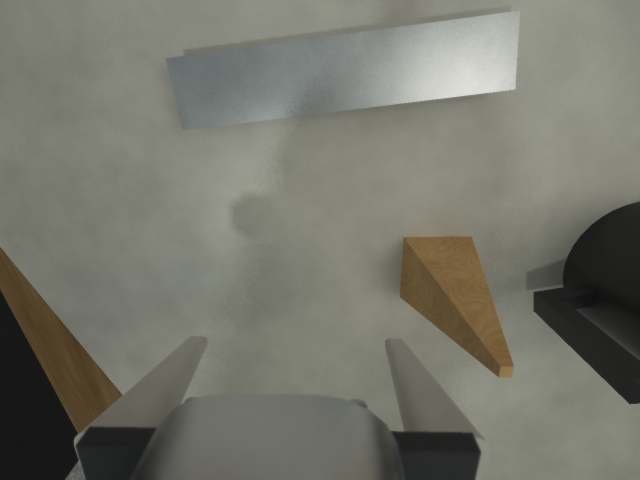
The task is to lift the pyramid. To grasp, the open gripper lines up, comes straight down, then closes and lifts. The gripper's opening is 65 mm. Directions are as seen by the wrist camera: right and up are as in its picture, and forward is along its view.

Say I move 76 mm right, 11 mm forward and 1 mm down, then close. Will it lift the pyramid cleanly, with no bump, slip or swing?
Yes.
